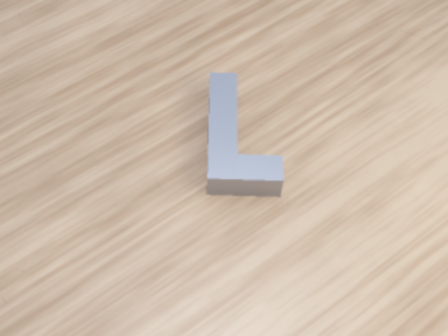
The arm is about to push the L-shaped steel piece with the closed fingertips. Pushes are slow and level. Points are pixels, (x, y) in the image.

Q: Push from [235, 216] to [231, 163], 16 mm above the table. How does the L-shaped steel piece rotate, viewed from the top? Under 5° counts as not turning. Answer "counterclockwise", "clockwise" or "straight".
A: straight
